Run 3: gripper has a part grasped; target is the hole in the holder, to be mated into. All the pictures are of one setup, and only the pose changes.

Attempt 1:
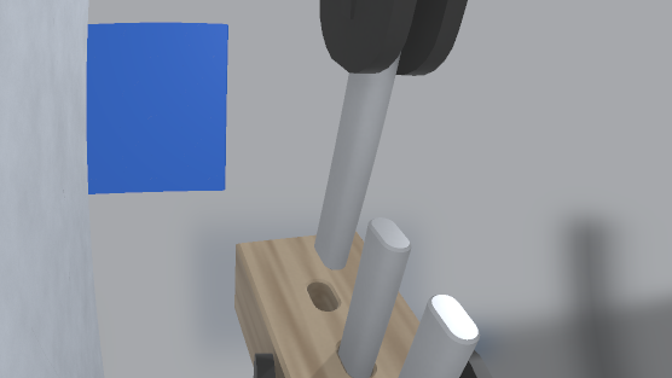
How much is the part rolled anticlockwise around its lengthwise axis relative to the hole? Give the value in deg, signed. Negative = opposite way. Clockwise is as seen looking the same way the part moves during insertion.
3

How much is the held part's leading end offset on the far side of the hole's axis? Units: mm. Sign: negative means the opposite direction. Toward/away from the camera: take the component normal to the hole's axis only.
0.2

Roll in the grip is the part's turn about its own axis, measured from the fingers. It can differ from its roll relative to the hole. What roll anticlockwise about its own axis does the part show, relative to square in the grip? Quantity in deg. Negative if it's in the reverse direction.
0

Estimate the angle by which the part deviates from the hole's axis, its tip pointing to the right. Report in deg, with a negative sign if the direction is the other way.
-3
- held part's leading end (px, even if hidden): (329, 256)
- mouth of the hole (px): (322, 294)
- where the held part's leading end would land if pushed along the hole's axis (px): (322, 294)
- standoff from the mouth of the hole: 10.5 mm

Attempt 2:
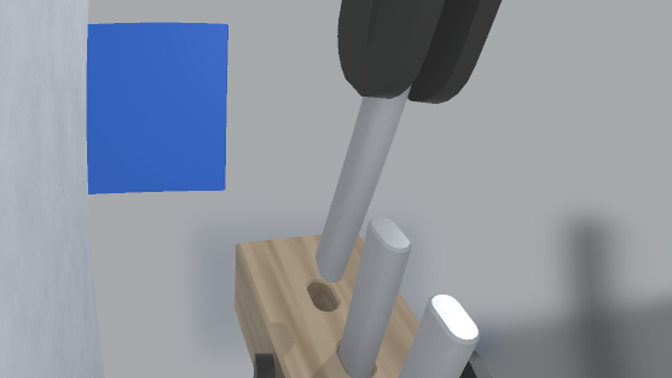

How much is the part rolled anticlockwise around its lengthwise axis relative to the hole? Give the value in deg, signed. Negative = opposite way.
-8

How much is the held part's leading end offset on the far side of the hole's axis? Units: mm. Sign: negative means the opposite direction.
0.3

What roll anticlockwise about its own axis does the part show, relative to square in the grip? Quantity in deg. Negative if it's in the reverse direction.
-8

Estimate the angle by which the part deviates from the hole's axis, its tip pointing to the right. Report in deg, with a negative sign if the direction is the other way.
-7
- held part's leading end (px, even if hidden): (327, 267)
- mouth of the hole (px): (322, 294)
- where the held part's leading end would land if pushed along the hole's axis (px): (323, 293)
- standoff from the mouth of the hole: 7.4 mm

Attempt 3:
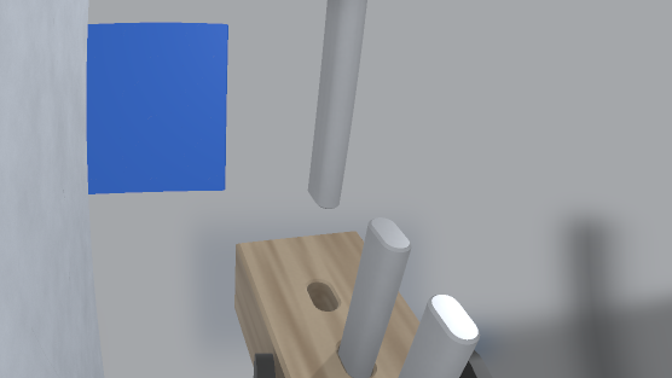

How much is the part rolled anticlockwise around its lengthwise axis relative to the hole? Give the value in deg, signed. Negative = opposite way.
0

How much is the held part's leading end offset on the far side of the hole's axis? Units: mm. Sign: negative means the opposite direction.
5.3

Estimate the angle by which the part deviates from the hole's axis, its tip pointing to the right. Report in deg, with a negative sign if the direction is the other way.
0
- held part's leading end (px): (323, 198)
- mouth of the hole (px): (322, 294)
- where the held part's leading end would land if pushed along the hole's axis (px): (311, 277)
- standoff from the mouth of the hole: 20.8 mm

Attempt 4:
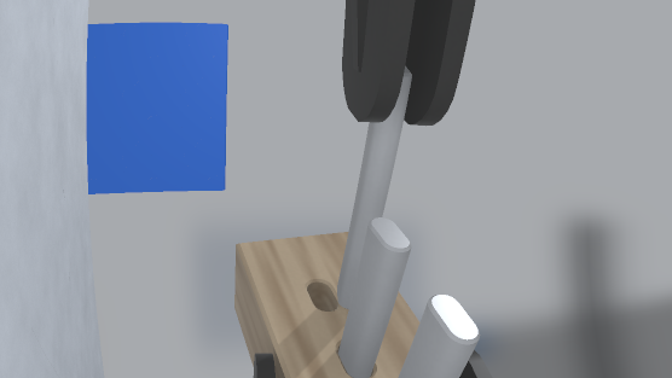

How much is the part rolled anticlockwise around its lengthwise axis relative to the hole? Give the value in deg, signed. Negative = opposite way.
-20

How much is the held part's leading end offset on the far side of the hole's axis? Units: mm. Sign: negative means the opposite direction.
-0.2

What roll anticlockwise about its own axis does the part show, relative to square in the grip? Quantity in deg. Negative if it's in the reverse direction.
-11

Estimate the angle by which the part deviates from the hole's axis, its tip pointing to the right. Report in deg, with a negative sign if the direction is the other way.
-1
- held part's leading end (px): (348, 296)
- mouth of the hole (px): (322, 294)
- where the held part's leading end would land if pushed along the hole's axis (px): (347, 300)
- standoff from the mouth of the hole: 1.1 mm

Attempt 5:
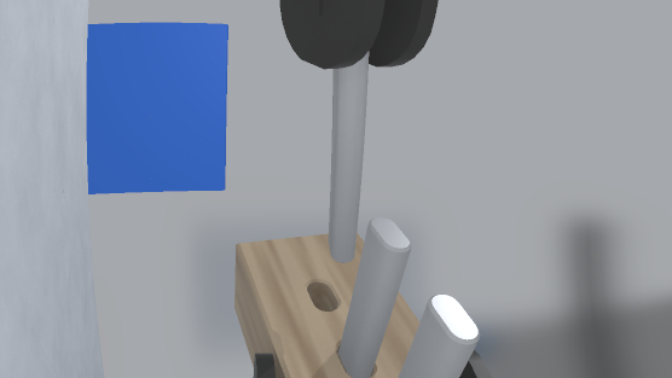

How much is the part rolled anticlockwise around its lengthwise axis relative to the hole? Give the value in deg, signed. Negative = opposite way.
-13

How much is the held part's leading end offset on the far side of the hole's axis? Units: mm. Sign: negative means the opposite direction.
3.5

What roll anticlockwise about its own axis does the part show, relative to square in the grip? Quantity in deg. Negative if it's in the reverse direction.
-27

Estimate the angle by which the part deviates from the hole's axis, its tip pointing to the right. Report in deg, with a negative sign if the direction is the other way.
5
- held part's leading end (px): (341, 249)
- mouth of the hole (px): (322, 294)
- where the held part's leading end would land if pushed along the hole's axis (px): (333, 286)
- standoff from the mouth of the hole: 10.3 mm

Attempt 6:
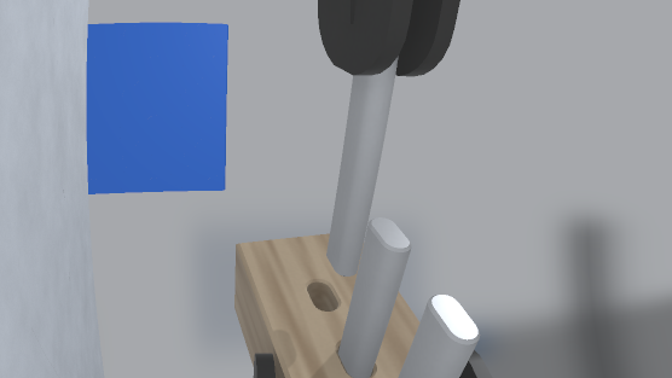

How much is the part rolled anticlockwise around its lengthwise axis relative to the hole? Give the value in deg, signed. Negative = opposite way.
-1

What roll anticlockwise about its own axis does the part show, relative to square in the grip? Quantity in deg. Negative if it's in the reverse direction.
-7

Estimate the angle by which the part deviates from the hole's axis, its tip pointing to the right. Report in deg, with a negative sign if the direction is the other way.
0
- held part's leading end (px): (341, 263)
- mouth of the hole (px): (322, 294)
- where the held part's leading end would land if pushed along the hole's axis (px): (334, 295)
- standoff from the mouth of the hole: 8.9 mm

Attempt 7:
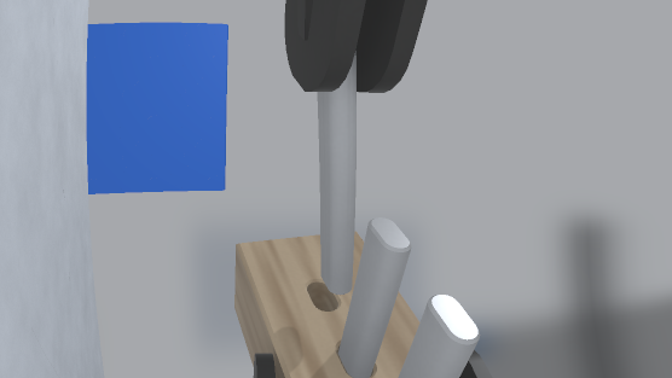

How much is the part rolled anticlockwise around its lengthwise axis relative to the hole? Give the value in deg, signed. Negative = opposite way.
-2

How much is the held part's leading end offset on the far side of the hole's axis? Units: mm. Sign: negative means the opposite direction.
-3.1

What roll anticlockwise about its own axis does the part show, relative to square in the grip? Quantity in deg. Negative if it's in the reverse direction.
-2

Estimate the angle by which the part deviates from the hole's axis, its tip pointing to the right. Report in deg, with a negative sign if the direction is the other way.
8
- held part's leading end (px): (336, 282)
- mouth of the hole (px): (322, 294)
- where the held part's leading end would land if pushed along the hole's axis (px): (331, 305)
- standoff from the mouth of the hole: 6.6 mm

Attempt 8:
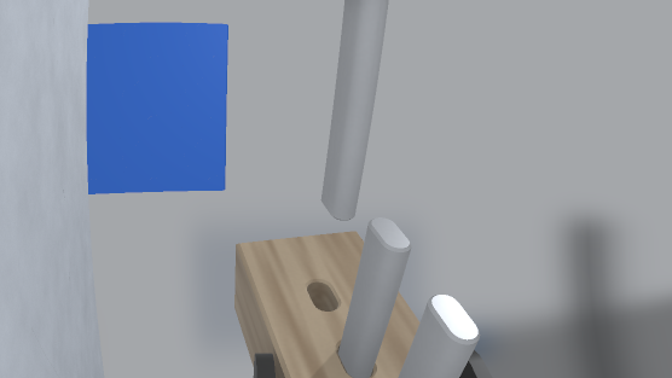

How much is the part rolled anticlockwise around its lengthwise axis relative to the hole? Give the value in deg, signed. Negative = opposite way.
0

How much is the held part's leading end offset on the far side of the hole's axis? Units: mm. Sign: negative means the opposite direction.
0.0

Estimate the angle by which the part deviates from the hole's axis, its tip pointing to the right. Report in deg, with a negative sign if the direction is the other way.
0
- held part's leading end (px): (337, 208)
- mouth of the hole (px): (322, 294)
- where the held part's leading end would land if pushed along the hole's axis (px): (322, 294)
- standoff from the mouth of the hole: 22.0 mm
